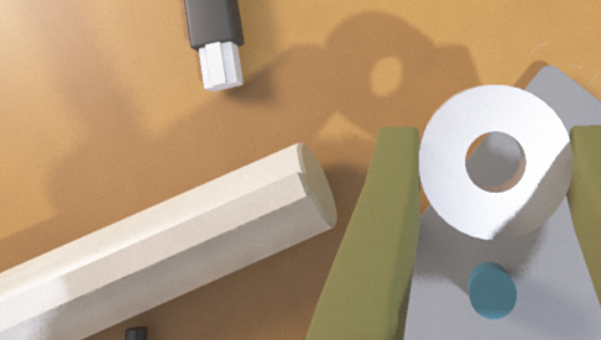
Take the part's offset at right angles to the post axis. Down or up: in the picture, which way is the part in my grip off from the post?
up
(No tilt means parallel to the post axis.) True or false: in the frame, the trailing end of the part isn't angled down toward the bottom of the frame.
False
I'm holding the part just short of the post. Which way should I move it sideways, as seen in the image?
Right.
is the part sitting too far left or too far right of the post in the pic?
too far left
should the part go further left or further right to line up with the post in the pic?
further right
